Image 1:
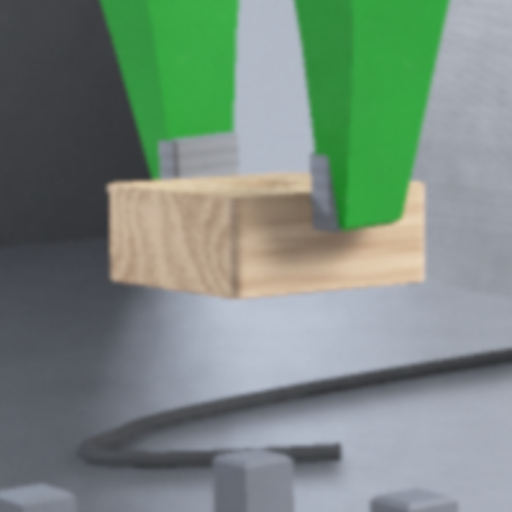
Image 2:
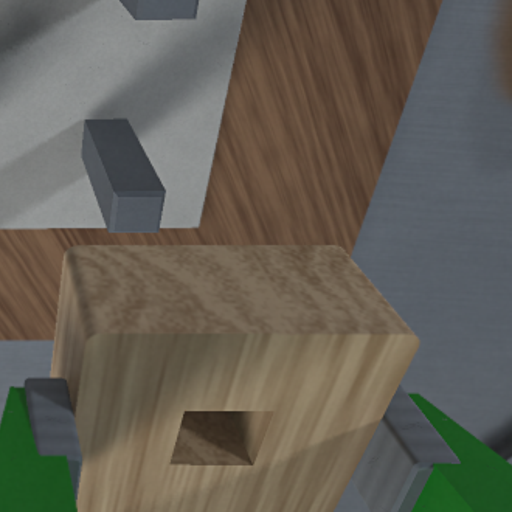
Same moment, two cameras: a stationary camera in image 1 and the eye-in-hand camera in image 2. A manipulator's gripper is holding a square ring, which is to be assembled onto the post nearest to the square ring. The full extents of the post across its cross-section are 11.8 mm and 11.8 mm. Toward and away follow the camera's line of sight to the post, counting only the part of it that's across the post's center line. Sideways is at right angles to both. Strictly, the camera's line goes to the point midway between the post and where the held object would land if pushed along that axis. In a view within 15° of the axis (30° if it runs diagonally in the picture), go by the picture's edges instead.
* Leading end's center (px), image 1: [265, 280]
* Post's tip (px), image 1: [252, 455]
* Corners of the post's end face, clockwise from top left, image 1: [219, 454], [258, 448], [285, 455], [246, 461]
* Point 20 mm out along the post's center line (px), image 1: [250, 358]
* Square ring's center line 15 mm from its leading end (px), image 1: [264, 206]
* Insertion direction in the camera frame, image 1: [0.04, 0.98, 0.20]
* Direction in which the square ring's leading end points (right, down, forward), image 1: [0.02, 0.98, 0.18]
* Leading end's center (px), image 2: [180, 343]
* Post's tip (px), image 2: [137, 214]
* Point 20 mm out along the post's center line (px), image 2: [162, 271]
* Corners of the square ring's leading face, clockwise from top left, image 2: [64, 244], [347, 244], [276, 425], [44, 423]
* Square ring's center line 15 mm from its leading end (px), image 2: [209, 413]
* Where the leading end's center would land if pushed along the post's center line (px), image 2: [132, 227]
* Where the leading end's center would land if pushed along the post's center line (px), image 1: [269, 453]

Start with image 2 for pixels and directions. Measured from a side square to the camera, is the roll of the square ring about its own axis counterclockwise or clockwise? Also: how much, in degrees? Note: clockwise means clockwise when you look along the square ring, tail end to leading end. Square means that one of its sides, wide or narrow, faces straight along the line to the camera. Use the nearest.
Clockwise, 25°

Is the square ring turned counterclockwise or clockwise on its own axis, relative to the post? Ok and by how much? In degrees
Clockwise, 1°

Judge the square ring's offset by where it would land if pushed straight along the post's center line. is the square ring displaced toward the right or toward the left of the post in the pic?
toward the left

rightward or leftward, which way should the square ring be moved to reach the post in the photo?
rightward

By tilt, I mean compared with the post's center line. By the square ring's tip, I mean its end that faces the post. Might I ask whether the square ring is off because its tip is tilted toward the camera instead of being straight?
Yes

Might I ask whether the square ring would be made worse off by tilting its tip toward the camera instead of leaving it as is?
Yes

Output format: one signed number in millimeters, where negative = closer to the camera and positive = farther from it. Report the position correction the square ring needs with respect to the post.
-3.0

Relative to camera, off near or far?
Far

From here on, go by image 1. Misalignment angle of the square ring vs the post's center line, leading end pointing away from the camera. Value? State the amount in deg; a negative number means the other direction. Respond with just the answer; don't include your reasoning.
-1
